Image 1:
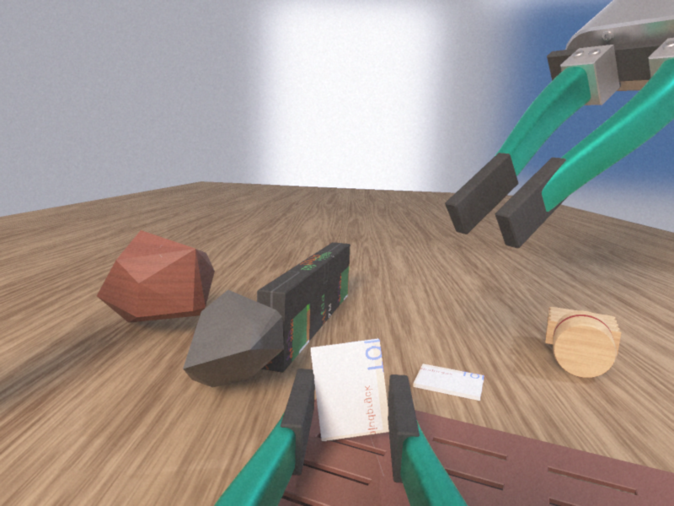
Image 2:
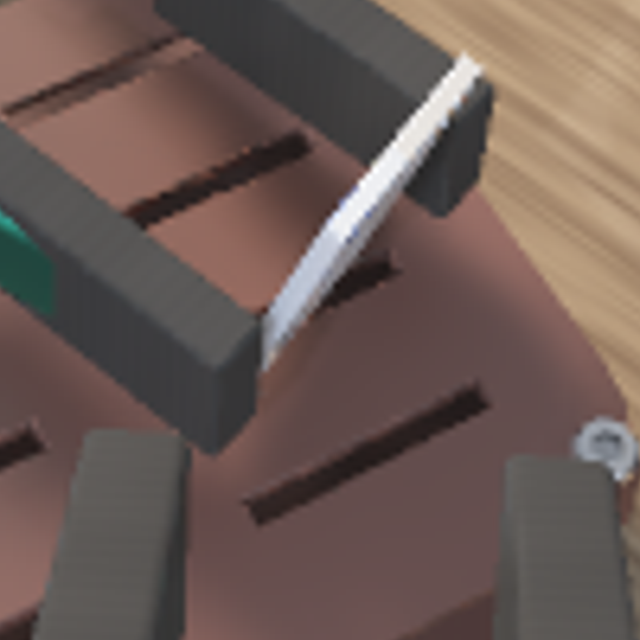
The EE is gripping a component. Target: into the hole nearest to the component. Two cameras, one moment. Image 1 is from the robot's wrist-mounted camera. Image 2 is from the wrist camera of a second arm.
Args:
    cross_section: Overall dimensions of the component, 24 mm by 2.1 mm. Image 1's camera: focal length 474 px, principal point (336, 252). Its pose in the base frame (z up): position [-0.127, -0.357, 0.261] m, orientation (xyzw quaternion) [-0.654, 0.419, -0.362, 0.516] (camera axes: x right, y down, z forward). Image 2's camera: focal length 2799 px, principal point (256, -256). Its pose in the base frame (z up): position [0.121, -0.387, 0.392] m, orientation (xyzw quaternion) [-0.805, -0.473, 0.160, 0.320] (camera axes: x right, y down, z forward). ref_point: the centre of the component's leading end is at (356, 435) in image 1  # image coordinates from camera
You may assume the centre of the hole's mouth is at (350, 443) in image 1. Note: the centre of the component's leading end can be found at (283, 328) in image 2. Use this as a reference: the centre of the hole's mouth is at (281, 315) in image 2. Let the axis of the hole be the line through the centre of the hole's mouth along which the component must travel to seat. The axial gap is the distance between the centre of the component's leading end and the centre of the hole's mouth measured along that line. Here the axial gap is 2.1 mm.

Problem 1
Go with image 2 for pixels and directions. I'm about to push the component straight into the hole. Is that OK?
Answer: No. Swing the component's upper end 16 deg left, pivoting on its bottom. Roll it 26 deg clockwise, as seen from its upper end. Move the component 2.5 mm away from the camera. Then guide it straight in.
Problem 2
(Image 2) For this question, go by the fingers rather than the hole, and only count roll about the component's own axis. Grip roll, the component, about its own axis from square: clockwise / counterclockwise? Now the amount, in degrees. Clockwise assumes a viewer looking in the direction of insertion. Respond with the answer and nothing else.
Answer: counterclockwise, 6 deg
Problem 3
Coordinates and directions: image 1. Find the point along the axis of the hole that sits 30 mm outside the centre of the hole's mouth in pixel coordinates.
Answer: (354, 362)
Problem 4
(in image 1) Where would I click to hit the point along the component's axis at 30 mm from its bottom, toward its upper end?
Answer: (345, 349)
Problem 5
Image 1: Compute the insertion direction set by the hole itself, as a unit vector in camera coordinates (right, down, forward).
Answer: [-0.04, 0.98, 0.21]
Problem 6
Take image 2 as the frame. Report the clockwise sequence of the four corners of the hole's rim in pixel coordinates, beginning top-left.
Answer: (158, 360), (386, 249), (402, 271), (173, 384)
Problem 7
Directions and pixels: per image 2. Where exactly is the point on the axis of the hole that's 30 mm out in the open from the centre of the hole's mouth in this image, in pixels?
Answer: (300, 133)
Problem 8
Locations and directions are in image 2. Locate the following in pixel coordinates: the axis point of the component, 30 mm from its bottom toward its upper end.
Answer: (399, 157)
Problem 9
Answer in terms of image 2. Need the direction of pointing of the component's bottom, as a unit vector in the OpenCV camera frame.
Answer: [-0.32, 0.63, 0.71]
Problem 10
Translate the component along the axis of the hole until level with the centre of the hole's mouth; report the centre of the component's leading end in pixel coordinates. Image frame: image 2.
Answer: (282, 339)
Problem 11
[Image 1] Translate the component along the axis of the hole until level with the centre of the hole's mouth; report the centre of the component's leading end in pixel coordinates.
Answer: (355, 441)
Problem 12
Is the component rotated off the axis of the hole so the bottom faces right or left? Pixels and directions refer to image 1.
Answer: right
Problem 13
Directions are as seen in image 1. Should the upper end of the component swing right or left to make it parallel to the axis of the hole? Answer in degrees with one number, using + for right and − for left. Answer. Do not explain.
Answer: 10
